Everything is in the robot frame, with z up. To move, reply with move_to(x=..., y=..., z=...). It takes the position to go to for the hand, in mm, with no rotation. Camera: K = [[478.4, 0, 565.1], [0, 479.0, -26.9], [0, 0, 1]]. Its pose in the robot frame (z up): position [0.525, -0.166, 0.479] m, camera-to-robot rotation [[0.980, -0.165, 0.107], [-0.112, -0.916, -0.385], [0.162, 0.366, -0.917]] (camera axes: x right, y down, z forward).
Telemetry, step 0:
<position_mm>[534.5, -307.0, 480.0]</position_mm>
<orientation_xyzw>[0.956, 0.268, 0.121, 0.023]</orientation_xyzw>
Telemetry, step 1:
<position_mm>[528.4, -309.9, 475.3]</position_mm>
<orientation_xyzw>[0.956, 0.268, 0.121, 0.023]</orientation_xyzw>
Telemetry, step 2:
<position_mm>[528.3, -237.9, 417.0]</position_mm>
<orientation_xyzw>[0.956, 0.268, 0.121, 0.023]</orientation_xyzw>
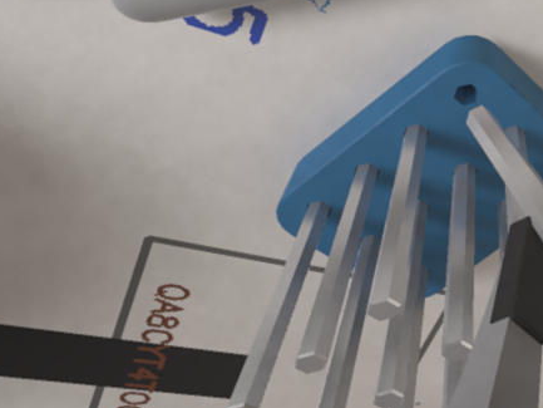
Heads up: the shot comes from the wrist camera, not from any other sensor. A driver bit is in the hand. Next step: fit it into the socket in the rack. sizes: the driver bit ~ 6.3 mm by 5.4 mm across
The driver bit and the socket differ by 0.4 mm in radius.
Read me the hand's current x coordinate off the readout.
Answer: 528.3
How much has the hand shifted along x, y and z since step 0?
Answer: [-6.2, 69.1, -63.0]
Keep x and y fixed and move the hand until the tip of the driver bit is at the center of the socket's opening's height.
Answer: move_to(x=528.3, y=-237.9, z=404.2)
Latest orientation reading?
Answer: [0.956, 0.268, 0.121, 0.023]
